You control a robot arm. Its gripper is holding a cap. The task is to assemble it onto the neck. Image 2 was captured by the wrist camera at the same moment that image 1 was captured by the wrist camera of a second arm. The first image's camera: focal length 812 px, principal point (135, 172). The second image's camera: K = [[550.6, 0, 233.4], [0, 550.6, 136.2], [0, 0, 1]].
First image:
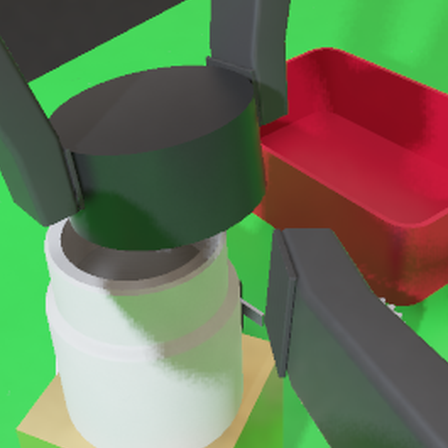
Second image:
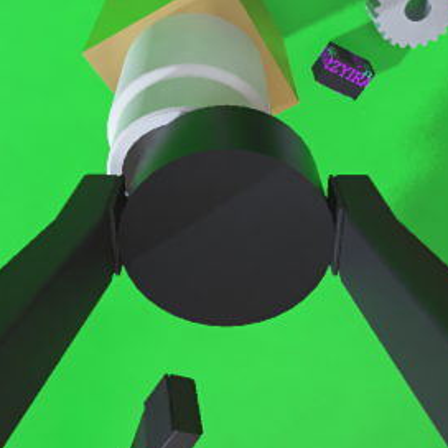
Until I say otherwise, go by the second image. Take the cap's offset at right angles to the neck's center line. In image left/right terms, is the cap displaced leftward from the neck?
No
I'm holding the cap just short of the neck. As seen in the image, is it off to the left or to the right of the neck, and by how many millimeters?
To the right, 11 mm
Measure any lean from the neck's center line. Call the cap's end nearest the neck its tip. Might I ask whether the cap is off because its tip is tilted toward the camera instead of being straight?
No
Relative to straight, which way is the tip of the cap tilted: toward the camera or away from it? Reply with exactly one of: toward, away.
away
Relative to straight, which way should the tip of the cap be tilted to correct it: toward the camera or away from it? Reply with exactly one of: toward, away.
toward
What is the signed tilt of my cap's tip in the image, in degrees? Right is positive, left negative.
1.5°
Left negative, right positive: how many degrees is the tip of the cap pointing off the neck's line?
1.5°
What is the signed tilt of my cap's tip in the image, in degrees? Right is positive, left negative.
1.5°
